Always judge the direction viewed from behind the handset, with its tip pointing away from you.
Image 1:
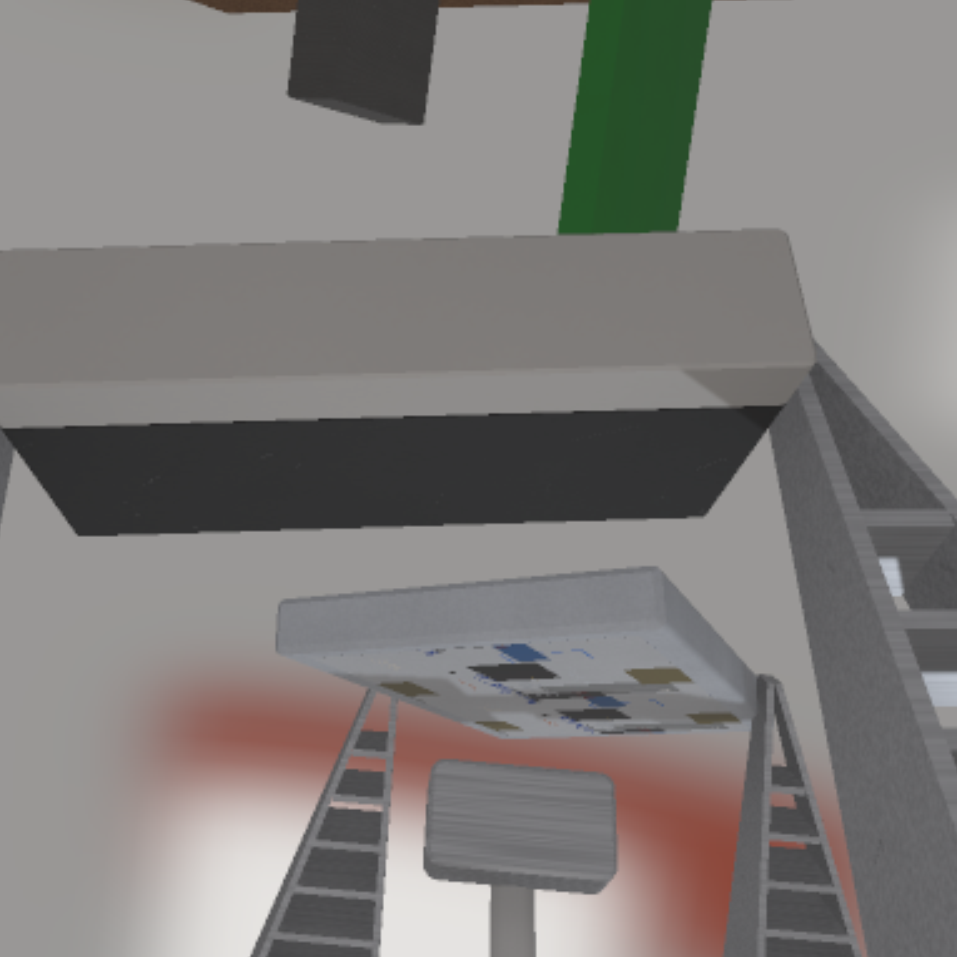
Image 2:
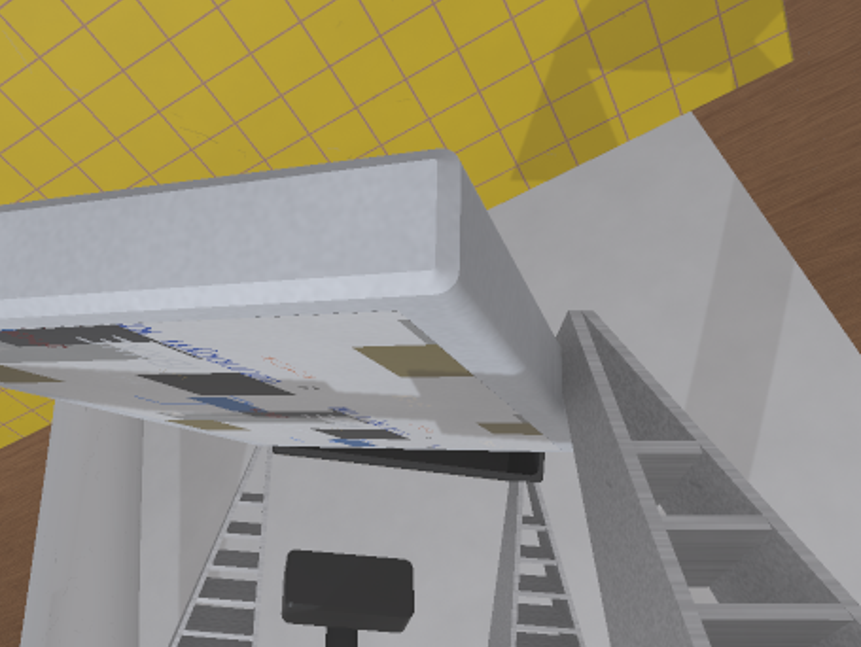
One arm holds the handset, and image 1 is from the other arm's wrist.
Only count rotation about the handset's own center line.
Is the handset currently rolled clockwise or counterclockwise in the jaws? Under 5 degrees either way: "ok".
ok
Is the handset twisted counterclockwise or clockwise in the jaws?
Clockwise
